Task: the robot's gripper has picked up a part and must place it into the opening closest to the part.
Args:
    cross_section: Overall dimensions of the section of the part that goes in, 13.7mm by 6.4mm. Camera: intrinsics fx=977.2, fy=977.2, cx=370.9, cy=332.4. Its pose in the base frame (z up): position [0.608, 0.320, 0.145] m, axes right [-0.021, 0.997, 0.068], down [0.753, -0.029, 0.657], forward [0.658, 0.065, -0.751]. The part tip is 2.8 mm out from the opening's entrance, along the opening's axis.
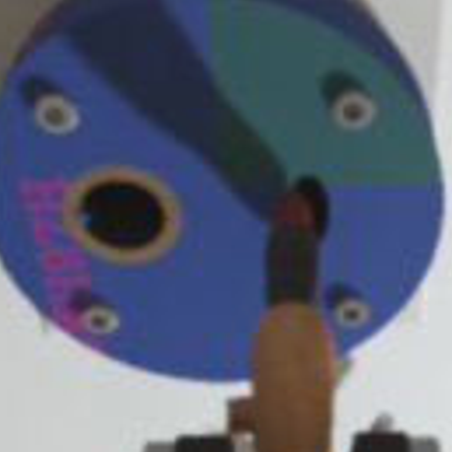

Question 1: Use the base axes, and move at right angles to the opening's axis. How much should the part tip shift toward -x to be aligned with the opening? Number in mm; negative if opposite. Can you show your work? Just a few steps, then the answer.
Move to the right ≈ 2.7 mm, along [0.01, 1.00, 0.00]
Move further from the camera ≈ -0.6 mm, along [1.00, -0.01, 0.00]
x: 2.7 × 0.01 + -0.6 × 1.0 = -0.6 mm
So: 0.6
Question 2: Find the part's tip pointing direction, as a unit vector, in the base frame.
[0.00, 0.00, -1.00]
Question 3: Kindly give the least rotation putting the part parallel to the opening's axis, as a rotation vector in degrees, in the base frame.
[0, 0, 0]
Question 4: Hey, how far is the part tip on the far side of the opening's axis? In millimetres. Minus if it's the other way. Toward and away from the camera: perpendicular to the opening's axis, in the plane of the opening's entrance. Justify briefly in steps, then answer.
Tip at [292, 225], opening at [308, 212]
Gap along the axis ≈ 2.8 mm
Pushed straight in, it lands at [292, 215]
Its miss has a component of 3.0 px further from the camera
Scale that way ≈ 5.12 px/mm
Offset = 3.0 / 5.12 = 0.6 mm
So: 0.6
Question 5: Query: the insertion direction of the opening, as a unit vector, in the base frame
[0.00, 0.00, -1.00]
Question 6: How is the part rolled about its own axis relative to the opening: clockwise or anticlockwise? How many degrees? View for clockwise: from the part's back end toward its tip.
1 deg clockwise
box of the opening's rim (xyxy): [287, 175, 329, 246]
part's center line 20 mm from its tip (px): [292, 303]
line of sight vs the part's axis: 35 deg
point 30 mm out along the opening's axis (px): [312, 333]
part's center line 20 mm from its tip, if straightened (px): [293, 304]
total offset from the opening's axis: 2.8 mm
